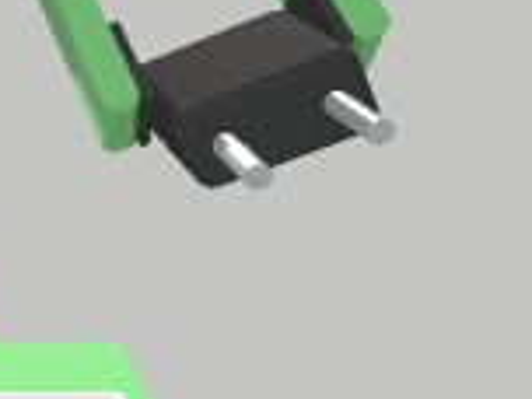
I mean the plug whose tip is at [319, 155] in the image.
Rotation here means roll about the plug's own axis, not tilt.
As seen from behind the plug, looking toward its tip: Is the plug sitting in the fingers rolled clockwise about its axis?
yes
